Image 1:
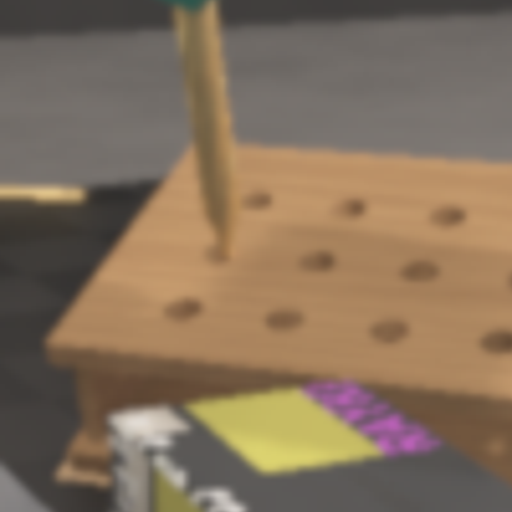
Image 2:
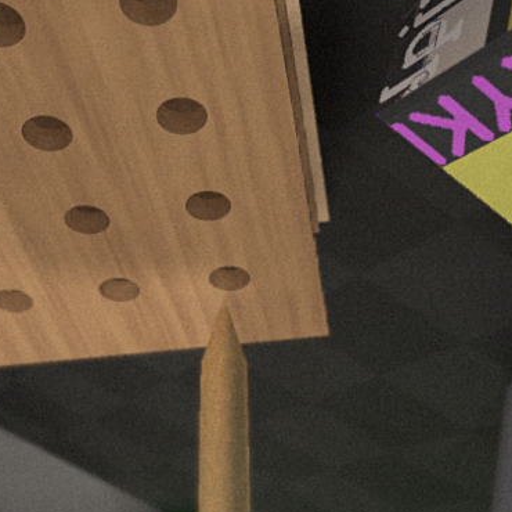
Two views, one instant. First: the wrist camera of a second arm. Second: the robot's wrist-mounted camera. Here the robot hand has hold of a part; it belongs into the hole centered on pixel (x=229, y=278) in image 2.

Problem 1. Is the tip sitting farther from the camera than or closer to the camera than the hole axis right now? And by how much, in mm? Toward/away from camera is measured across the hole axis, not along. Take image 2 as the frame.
9.5 mm closer
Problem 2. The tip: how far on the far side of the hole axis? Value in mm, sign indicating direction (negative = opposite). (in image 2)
-9.5
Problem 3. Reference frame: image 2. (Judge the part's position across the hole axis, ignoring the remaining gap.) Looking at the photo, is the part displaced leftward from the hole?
Yes
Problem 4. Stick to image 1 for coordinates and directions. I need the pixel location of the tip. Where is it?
(228, 256)
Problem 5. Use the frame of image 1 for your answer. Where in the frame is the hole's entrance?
(183, 308)
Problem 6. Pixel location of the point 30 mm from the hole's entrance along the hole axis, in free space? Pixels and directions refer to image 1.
(158, 145)
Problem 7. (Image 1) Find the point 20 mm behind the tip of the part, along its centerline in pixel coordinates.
(212, 143)
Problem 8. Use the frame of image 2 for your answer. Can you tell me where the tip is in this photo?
(224, 307)
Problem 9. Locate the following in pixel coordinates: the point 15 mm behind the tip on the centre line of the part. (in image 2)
(224, 408)
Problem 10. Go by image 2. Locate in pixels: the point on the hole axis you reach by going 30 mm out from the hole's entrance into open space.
(230, 467)
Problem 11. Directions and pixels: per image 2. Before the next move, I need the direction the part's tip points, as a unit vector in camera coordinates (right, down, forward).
[0.00, -0.76, 0.65]
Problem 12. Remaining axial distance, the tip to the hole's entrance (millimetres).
11.5 mm
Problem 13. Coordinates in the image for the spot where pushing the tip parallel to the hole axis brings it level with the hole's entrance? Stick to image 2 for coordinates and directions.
(224, 239)
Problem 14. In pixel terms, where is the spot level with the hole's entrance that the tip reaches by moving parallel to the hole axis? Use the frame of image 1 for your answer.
(236, 317)
